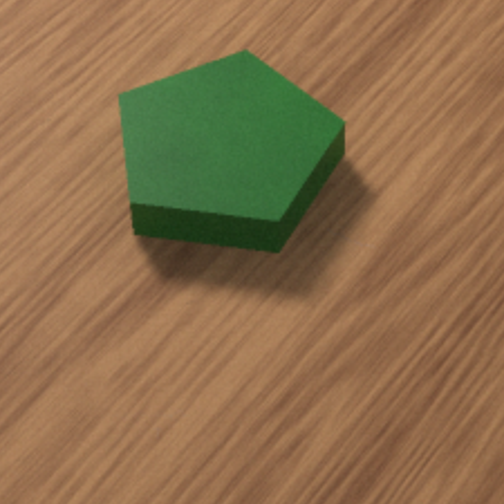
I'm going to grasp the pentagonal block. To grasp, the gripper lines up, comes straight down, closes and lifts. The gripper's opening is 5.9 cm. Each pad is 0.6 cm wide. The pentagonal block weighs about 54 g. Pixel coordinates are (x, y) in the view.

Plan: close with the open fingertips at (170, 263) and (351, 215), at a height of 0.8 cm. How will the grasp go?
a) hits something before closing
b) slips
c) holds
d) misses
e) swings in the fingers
b
